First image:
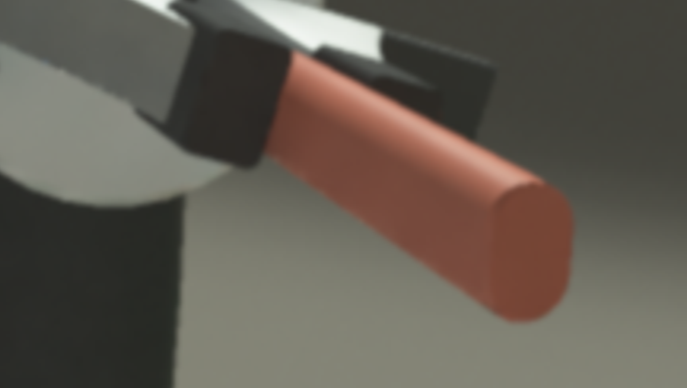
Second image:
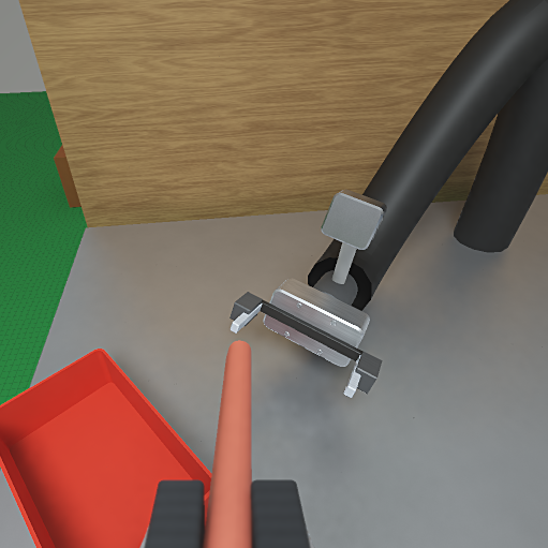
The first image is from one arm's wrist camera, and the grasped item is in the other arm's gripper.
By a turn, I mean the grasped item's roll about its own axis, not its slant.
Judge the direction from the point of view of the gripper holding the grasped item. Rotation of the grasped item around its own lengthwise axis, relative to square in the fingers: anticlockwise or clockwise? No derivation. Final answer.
Clockwise

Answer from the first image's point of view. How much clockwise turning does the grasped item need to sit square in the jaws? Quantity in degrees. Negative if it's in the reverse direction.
+15

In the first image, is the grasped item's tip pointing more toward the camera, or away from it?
Toward

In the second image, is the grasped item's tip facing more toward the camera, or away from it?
Away
